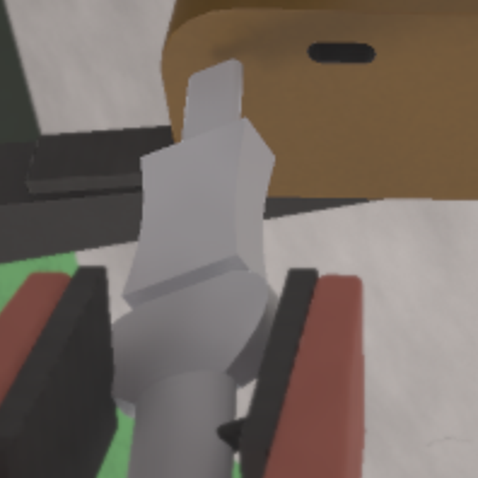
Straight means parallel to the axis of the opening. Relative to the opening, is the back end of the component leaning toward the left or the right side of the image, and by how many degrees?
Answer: Toward the right side, 5 degrees
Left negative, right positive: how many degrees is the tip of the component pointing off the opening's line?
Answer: -5°
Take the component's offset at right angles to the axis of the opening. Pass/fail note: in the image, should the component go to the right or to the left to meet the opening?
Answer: To the right
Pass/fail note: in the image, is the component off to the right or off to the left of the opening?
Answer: Off to the left
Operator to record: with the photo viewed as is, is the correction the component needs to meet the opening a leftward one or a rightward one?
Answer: Rightward
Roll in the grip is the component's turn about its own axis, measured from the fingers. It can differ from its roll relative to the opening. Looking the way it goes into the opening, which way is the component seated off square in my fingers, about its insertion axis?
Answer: Counterclockwise
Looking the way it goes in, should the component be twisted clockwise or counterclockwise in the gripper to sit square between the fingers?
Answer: It should be twisted clockwise in the gripper.
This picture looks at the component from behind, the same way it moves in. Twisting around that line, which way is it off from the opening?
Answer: Counterclockwise.
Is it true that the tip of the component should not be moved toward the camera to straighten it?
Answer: No
